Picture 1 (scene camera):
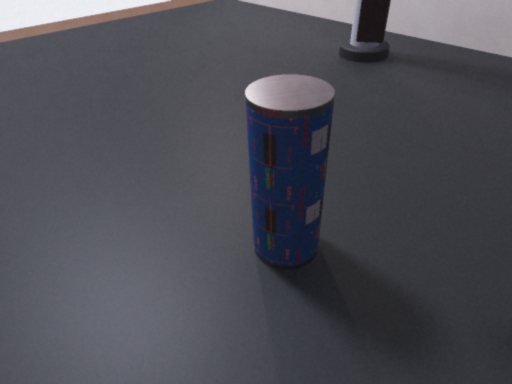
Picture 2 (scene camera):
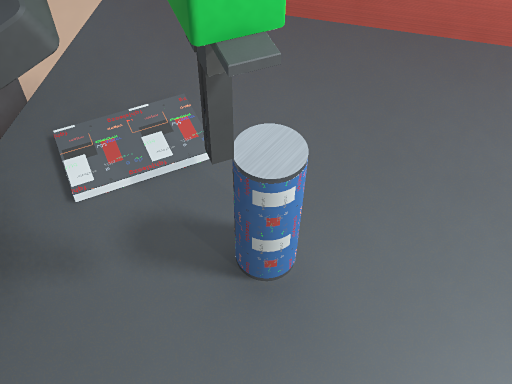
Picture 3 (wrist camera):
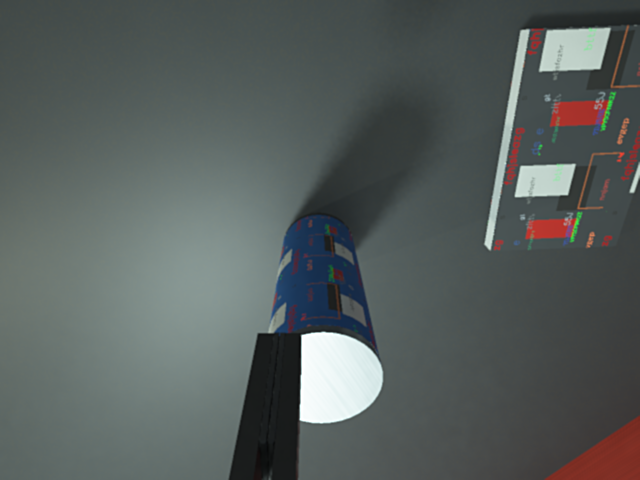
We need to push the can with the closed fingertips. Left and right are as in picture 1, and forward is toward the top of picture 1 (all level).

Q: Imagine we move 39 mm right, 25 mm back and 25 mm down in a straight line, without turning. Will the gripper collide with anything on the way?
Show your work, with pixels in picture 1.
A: Path of the gripper's tip: [369, 39] to [445, 98]
Height above the table: 161 mm to 136 mm
Nothing is in the way.
Answer: No.
